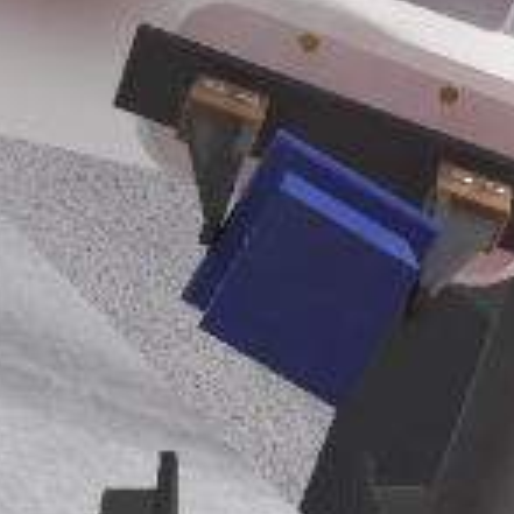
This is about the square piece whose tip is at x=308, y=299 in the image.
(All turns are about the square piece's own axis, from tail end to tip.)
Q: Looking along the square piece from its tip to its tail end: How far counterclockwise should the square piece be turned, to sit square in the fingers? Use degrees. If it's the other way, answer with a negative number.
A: 10.4
